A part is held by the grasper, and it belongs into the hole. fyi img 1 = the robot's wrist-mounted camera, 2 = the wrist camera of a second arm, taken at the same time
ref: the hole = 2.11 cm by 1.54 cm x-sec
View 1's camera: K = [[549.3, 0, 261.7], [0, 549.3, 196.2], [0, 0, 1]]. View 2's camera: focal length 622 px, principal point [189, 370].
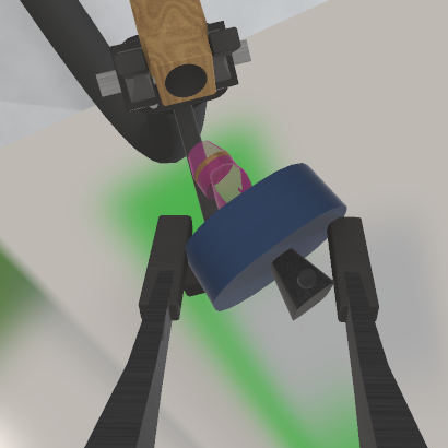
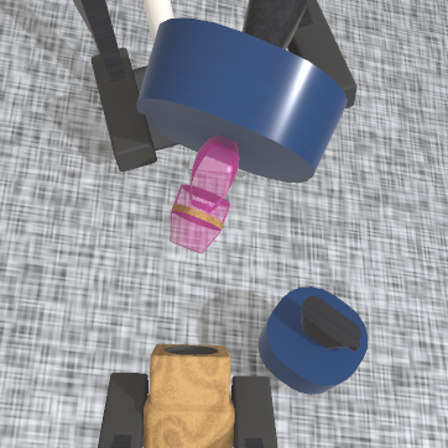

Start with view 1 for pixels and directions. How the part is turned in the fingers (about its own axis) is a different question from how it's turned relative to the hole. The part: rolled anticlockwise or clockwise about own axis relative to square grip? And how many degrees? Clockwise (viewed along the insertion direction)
anticlockwise, 0.1°
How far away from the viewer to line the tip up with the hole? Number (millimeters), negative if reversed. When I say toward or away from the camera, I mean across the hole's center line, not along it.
-0.1
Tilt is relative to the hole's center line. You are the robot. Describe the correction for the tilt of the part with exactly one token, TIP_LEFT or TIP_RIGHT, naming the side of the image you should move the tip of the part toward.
TIP_RIGHT
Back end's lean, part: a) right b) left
a
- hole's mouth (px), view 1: [186, 81]
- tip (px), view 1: [200, 151]
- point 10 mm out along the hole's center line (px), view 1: [192, 105]
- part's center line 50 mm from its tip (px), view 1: [287, 268]
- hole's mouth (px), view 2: [190, 350]
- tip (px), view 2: [186, 247]
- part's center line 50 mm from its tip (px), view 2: [254, 65]
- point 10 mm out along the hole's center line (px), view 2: [191, 314]
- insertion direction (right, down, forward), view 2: [-0.03, 0.99, 0.16]
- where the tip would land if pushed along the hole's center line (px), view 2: [183, 349]
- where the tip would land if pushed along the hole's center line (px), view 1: [180, 83]
